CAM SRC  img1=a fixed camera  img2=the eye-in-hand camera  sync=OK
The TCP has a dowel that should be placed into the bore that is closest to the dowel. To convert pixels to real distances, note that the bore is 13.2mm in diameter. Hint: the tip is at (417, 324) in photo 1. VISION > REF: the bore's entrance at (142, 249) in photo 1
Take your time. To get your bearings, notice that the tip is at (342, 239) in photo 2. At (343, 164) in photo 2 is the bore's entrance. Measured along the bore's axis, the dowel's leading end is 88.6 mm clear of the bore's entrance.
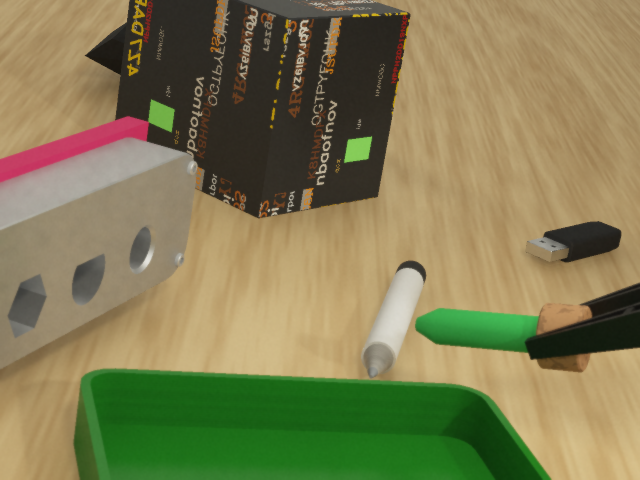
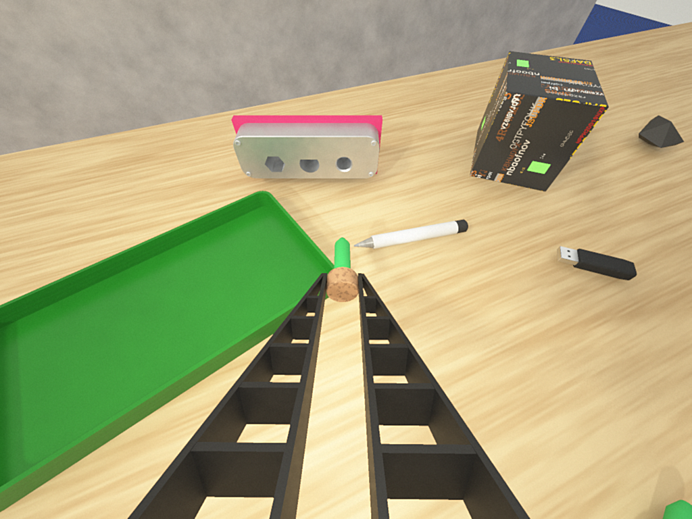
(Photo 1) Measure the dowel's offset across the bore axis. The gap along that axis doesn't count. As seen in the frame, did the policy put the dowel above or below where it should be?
Above
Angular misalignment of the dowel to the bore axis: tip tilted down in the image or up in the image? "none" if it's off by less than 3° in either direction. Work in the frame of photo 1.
down
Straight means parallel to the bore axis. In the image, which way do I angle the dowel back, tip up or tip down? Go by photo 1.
Tip up
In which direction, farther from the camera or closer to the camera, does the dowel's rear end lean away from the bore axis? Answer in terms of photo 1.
closer
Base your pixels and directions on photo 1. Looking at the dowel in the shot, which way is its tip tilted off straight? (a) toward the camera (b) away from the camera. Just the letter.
b
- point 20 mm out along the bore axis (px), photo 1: (201, 267)
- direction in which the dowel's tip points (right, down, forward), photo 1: [-0.92, -0.06, 0.38]
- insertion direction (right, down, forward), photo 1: [-0.90, -0.27, 0.34]
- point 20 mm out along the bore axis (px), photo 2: (343, 179)
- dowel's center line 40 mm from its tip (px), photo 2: (342, 282)
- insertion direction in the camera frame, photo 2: [0.01, -0.81, 0.58]
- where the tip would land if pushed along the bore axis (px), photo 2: (343, 161)
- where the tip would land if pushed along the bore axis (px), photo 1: (144, 239)
